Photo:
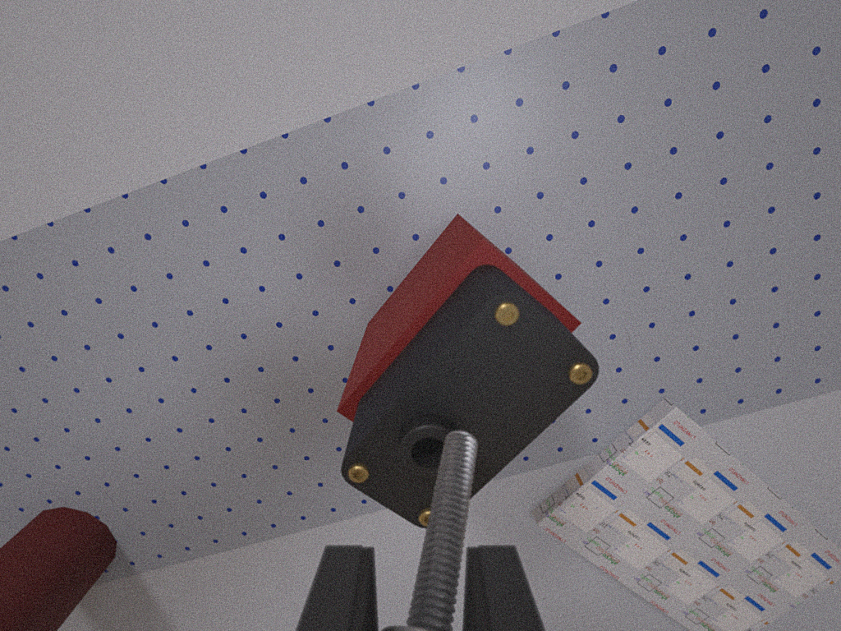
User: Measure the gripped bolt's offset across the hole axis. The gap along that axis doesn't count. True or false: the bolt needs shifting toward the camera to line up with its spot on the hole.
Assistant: False
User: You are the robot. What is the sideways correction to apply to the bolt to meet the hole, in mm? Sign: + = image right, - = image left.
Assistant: -8 mm
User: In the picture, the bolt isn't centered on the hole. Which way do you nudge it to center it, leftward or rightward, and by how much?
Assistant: Leftward, 8 mm
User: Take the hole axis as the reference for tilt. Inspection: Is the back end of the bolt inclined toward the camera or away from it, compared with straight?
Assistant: The back end is inclined 15° away from the camera.
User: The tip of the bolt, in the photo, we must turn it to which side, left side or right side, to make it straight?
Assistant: left
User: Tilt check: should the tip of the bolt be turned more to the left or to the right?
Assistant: left
